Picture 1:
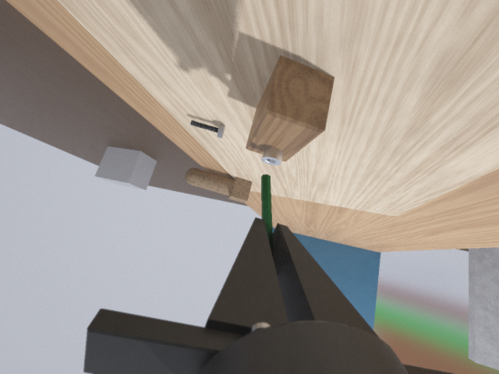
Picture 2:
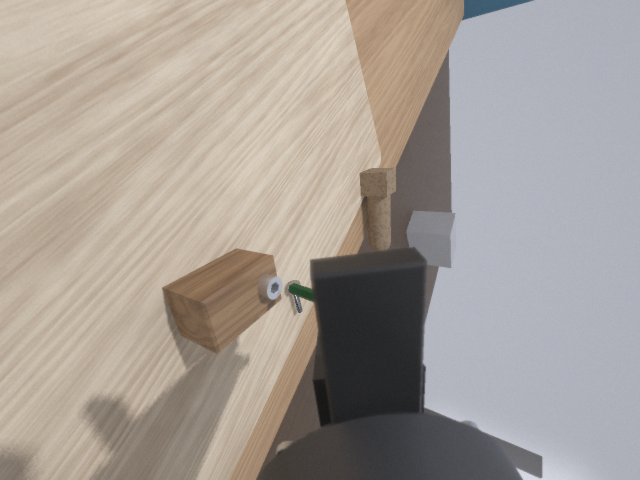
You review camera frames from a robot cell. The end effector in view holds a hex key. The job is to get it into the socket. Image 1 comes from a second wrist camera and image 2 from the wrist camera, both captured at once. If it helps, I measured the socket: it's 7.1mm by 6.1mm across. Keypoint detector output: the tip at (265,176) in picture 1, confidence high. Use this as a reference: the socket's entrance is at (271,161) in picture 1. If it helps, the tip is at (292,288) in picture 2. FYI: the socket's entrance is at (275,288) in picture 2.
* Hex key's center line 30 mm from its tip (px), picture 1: (266,218)
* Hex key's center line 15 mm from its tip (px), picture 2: (308,293)
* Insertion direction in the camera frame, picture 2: [-0.84, -0.11, 0.53]
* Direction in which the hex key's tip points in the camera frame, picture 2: [-0.63, -0.06, 0.77]
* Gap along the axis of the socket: 9.7 mm
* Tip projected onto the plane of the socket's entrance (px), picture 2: (279,285)
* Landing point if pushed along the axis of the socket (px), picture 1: (268,162)

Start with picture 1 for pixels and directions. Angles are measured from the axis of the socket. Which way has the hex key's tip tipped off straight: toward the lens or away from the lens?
Away from the lens, by 14°.

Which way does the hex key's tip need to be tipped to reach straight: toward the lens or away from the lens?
Toward the lens, by 14°.

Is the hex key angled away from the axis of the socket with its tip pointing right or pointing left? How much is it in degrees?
Left, 13 deg

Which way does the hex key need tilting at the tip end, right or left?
Right

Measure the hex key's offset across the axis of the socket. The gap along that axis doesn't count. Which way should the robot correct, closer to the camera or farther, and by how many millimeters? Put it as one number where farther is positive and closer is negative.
-3.9 mm

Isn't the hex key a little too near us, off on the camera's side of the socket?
No
